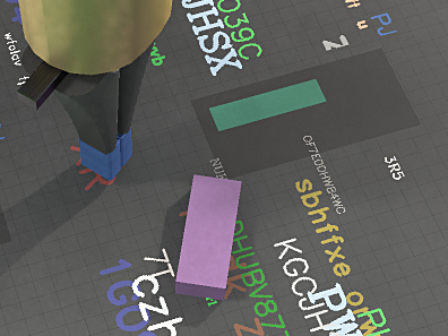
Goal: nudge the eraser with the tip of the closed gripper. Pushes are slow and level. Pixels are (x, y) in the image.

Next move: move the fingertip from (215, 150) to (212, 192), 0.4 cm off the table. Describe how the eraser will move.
It slides along with almost no turn.

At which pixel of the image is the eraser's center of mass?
(208, 236)

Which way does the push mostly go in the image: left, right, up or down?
down
